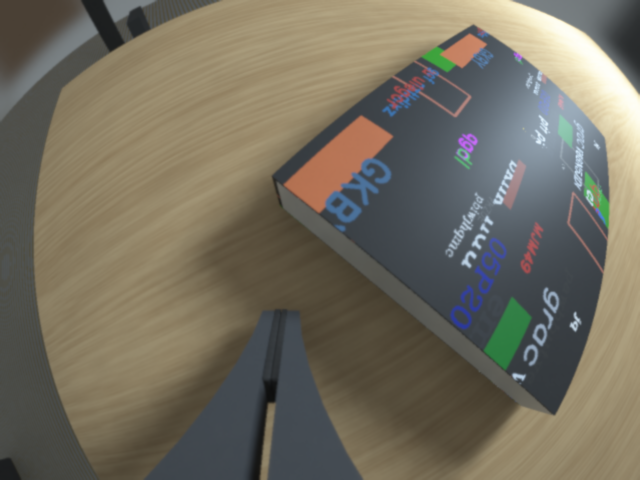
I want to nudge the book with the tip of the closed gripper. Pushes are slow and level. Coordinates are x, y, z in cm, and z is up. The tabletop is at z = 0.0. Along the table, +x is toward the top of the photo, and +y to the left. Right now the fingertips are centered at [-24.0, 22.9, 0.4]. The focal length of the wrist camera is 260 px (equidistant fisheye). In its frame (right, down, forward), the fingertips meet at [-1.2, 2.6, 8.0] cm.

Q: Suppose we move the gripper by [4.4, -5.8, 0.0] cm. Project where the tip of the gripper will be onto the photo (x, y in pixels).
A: [436, 200]

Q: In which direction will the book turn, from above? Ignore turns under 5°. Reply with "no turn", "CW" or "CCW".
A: no turn
